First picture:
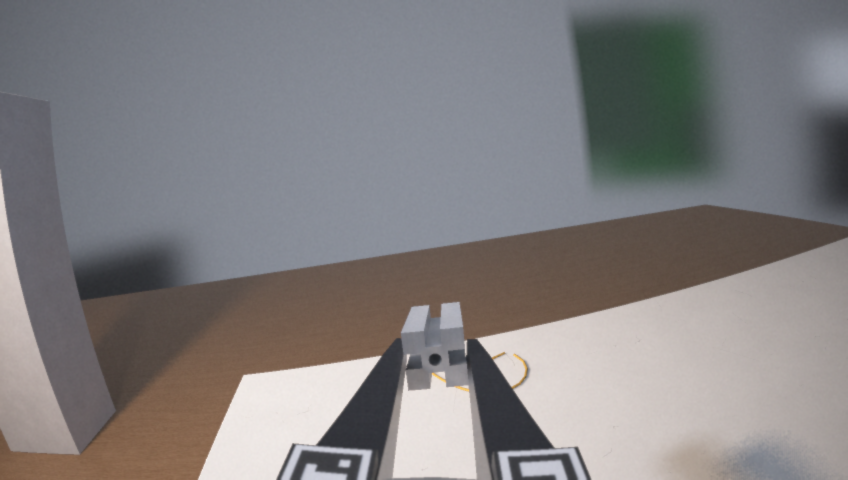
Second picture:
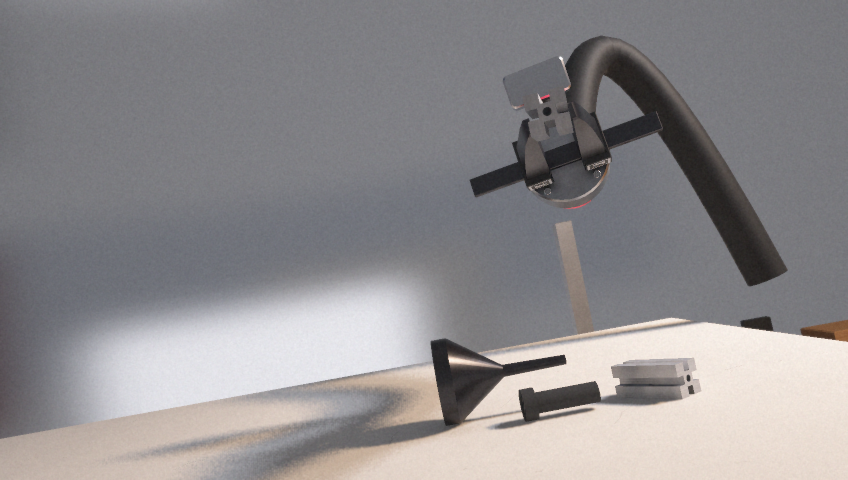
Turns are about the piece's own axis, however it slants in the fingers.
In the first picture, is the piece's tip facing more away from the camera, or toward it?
away
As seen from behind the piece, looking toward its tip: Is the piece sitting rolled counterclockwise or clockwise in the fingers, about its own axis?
counterclockwise
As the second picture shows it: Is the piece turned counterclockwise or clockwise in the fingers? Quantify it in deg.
clockwise, 7 degrees
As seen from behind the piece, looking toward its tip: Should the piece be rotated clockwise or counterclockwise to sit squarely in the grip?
clockwise
